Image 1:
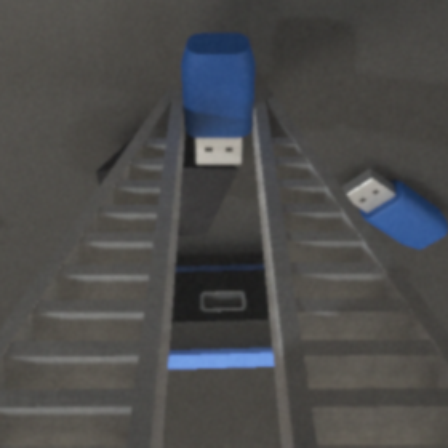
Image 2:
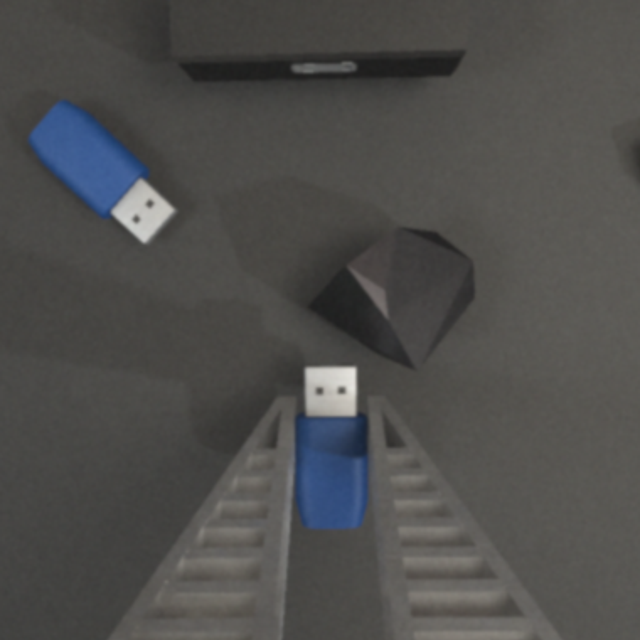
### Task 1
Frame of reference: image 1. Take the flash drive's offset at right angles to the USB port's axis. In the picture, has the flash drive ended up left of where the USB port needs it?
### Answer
Yes
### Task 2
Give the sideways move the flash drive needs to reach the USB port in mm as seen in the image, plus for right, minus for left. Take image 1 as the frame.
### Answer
+0.9 mm
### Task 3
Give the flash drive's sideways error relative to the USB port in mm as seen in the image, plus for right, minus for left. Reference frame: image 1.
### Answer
-0.9 mm
